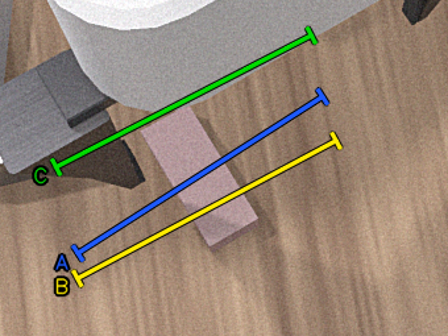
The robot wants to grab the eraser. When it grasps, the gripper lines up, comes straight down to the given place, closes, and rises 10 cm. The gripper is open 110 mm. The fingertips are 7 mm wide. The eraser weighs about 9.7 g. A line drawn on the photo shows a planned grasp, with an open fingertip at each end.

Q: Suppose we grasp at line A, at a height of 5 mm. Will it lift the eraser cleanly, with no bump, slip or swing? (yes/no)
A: yes
